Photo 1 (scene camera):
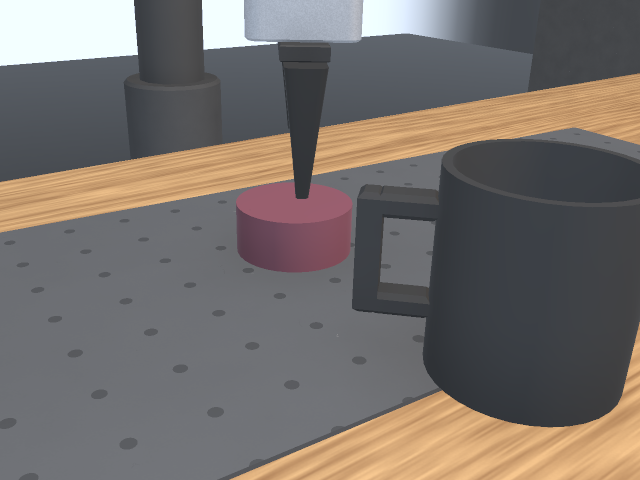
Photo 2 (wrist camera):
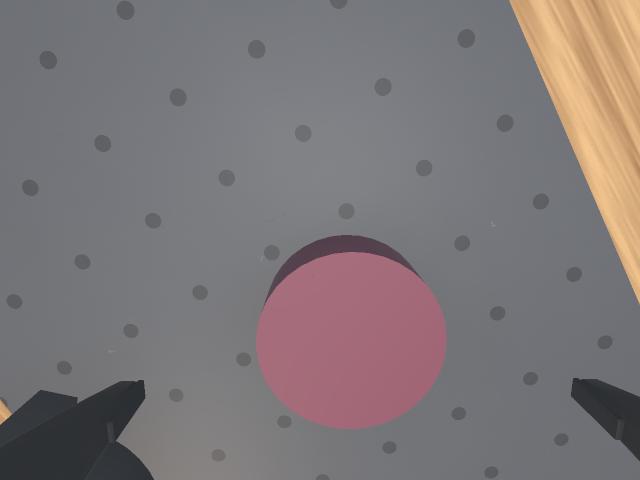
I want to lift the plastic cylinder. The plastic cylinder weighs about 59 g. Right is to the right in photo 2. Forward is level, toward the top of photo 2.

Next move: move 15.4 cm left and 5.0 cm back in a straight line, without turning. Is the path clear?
No
